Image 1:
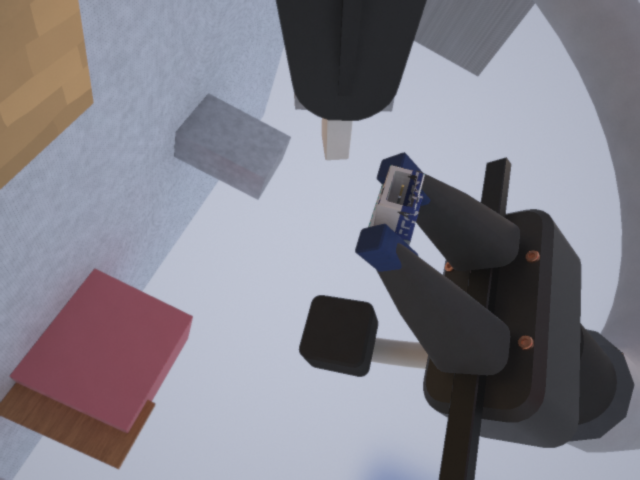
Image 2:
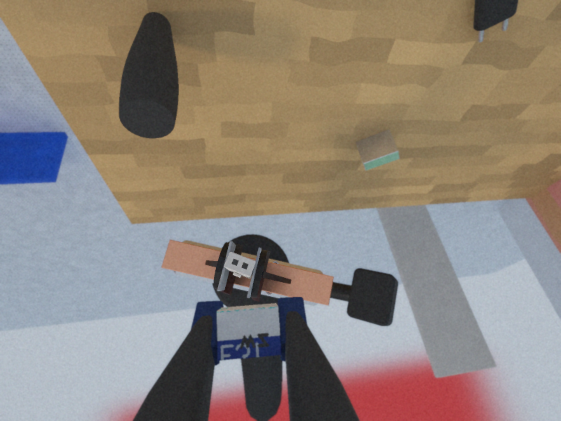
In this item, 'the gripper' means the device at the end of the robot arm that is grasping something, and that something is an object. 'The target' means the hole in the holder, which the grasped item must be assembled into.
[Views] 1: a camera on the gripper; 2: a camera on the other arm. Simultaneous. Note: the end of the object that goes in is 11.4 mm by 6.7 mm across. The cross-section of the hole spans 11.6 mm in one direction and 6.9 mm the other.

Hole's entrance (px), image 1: [402, 188]
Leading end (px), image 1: [334, 145]
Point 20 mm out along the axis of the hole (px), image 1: [415, 138]
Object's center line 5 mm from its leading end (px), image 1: [335, 132]
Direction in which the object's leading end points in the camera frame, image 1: [-0.02, 0.55, 0.84]
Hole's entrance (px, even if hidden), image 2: [251, 321]
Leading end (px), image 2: [240, 264]
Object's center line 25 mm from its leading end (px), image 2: [240, 266]
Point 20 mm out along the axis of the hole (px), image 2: [252, 315]
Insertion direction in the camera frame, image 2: [0.06, -0.22, -0.97]
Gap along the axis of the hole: 6.3 mm
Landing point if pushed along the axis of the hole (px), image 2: [238, 263]
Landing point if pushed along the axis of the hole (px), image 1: [334, 160]
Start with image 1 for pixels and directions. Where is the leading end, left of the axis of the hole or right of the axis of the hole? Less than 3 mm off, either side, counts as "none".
Left
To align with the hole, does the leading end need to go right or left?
Right
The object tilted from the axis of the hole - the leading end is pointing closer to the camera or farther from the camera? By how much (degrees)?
Closer, 3°
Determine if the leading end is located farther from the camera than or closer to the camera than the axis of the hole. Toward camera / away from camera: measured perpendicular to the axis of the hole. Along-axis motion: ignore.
Farther
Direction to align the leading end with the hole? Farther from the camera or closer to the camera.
Closer
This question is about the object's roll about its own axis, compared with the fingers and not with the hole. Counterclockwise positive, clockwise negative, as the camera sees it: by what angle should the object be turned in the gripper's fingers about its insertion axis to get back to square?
-7°
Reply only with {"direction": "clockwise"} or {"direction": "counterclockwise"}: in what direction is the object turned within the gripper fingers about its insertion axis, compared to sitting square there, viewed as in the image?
{"direction": "counterclockwise"}
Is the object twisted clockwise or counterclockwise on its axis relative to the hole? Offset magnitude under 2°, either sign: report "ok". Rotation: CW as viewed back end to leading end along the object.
Counterclockwise
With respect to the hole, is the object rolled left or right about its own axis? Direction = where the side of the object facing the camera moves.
Right
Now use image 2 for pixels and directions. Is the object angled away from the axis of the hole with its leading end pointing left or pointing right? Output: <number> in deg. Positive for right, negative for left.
3
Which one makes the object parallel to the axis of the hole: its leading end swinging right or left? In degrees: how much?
Left, 3°
